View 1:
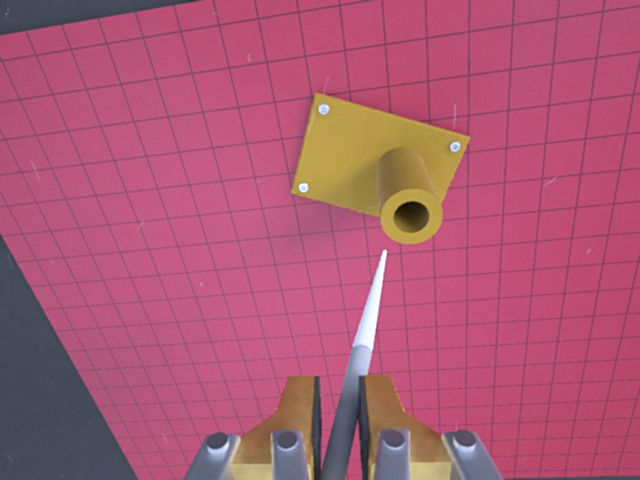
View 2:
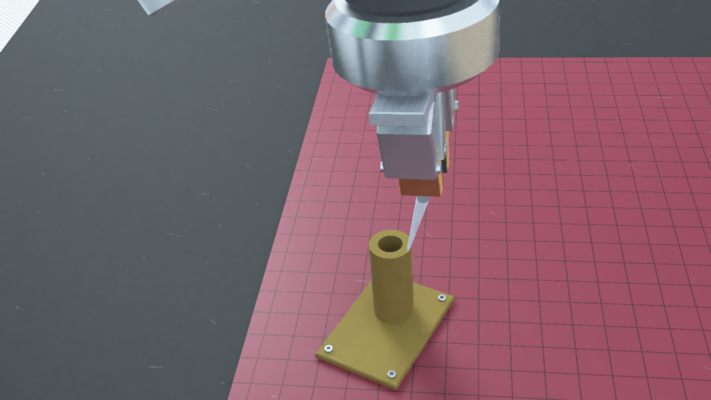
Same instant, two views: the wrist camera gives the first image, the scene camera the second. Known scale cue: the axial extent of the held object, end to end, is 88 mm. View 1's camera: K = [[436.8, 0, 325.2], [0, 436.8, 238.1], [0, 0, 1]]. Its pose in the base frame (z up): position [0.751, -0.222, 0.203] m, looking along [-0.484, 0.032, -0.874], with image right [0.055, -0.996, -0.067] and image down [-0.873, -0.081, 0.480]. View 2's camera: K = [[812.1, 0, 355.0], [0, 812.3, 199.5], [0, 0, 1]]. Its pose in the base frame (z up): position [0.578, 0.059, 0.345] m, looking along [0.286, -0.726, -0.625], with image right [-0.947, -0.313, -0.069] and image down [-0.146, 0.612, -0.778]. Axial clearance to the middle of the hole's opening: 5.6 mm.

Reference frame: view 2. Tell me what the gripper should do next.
Tilt the held object's tail end 10° left and 14° away from the camera, pivoting on its tip. Move the held object 9.1 mm left and 12.1 mm away from the camera. Then guide it straight in.
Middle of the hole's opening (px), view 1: (411, 217)
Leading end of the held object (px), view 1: (384, 251)
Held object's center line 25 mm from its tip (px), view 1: (373, 301)
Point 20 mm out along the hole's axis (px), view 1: (417, 243)
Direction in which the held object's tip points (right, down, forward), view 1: [0.25, -0.65, 0.71]
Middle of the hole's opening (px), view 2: (390, 243)
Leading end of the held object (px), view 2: (407, 250)
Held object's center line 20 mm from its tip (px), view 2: (414, 228)
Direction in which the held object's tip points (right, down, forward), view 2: [-0.11, 0.60, 0.79]
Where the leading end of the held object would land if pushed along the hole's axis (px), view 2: (408, 258)
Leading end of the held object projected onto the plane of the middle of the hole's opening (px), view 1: (383, 244)

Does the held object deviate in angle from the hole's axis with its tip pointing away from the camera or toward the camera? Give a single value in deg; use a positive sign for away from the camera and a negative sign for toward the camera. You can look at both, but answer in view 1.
-11
